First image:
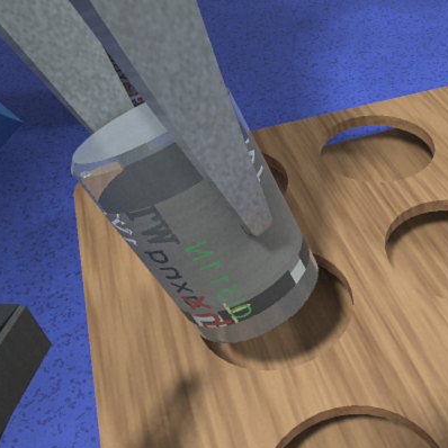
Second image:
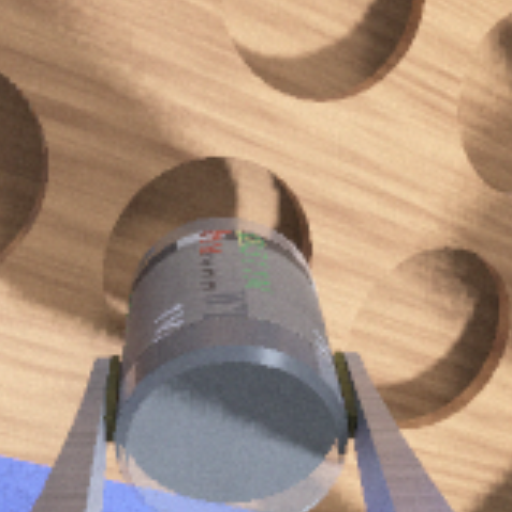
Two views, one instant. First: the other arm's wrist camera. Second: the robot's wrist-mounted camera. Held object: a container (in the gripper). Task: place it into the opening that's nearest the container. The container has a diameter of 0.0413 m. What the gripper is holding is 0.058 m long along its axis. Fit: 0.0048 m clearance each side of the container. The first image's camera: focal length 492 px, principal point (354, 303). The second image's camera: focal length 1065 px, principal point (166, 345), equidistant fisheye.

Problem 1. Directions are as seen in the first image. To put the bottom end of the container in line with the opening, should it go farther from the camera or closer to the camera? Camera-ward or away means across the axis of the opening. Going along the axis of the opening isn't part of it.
farther

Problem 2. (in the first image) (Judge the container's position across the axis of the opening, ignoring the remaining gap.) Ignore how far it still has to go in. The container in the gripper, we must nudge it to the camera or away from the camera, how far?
Away from the camera, 2 mm.

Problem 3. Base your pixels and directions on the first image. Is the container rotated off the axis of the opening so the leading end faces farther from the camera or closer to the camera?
closer

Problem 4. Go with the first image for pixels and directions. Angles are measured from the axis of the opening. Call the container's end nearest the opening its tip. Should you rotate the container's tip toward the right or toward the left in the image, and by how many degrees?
Toward the left, 16°

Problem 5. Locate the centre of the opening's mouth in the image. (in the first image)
(275, 303)

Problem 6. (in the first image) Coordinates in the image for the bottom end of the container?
(258, 296)

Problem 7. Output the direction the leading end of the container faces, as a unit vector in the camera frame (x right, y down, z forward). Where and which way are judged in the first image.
[0.33, 0.70, 0.63]

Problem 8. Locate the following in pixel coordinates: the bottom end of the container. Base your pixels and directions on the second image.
(222, 298)

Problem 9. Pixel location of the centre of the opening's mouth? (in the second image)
(210, 265)

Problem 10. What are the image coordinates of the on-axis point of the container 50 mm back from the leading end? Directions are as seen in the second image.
(230, 426)

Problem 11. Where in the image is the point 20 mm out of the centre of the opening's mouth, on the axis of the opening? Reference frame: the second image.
(245, 295)

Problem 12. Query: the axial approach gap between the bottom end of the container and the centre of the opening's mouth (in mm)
8 mm

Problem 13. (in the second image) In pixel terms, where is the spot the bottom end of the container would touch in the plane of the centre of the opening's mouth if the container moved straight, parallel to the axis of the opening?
(209, 287)

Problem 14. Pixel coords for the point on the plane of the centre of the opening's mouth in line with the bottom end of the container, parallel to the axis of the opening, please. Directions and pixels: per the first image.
(262, 312)

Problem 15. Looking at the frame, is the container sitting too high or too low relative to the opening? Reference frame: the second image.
Too low

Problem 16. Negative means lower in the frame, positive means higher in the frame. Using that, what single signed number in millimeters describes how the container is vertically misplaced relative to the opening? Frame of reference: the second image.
-5 mm
